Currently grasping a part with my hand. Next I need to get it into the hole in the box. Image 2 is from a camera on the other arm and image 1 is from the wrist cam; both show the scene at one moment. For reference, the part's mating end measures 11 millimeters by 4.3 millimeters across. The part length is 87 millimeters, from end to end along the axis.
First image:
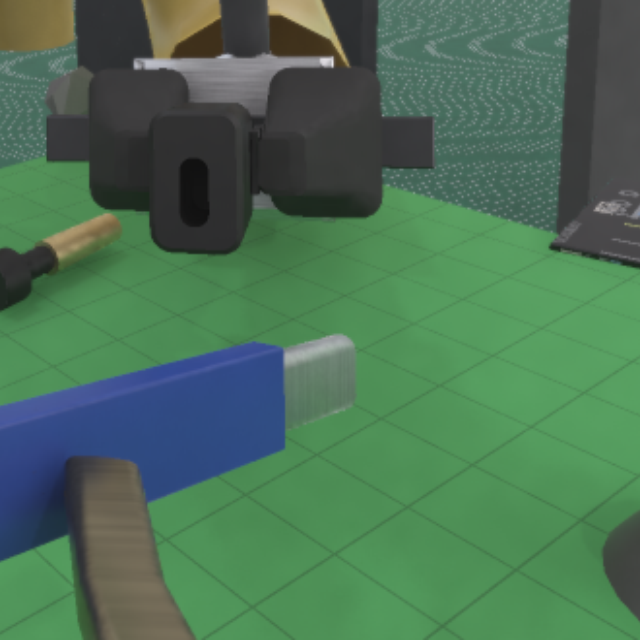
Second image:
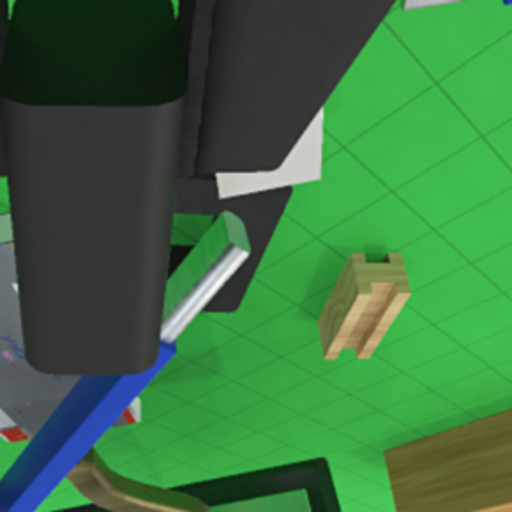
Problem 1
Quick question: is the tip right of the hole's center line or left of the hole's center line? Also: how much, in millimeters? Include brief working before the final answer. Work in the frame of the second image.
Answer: Tip at x=236, y=231, hole at x=90, y=299
Gap along the axis ≈ 7.7 mm
Pushed straight in, it lands at x=245, y=187
Its miss has a component of 140.1 px right
Scale that way ≈ 7.39 px/mm
Offset = 140.1 / 7.39 = 19.0 mm
Answer: right, 19.0 mm
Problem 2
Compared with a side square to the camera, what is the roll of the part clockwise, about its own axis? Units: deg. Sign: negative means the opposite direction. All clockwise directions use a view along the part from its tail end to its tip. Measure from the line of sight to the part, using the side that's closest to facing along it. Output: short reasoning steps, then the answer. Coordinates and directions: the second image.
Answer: Across its tip, its midline runs from x=226, y=225 to x=247, y=237
Square to the camera, that would run from x=226, y=222 to x=246, y=239
So it's rolled about 27° clockwise
Answer: 27
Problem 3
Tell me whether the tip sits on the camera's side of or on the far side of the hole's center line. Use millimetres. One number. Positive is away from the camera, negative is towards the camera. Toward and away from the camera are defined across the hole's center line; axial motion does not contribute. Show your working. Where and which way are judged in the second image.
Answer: Tip at x=236, y=231, hole at x=90, y=299
Gap along the axis ≈ 7.7 mm
Pushed straight in, it lands at x=245, y=187
Its miss has a component of 124.9 px away from the camera
Scale that way ≈ 4.4 px/mm
Offset = 124.9 / 4.4 = 28.4 mm
Answer: 28.4
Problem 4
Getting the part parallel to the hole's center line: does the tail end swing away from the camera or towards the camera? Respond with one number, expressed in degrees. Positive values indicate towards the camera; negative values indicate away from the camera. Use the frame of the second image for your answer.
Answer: -8
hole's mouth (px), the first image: x=194, y=192
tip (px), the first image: x=343, y=370
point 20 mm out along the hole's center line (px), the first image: x=179, y=209
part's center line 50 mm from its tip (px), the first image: x=131, y=438
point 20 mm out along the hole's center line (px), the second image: x=90, y=405
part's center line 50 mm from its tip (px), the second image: x=79, y=419
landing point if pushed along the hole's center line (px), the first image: x=341, y=356
